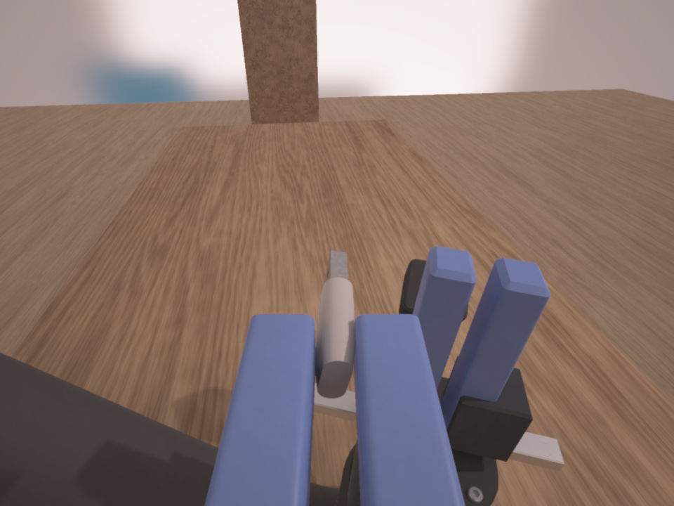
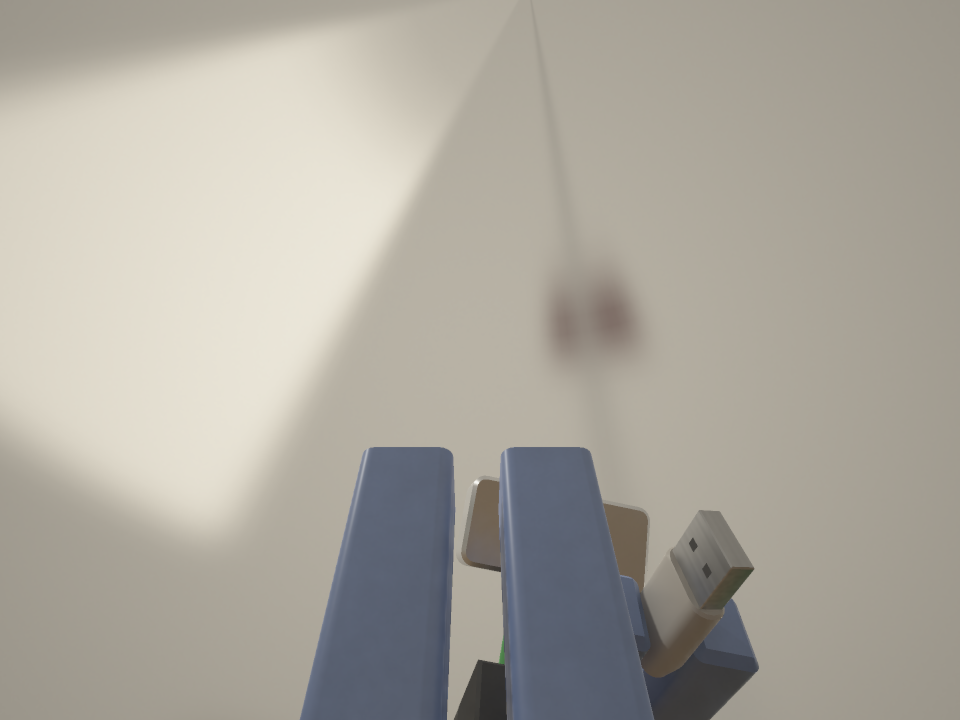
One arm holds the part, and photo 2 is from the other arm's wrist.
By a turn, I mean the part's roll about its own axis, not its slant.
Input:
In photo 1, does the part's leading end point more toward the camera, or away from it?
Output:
away
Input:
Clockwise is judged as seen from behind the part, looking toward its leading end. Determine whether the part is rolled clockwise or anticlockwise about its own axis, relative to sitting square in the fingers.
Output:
clockwise
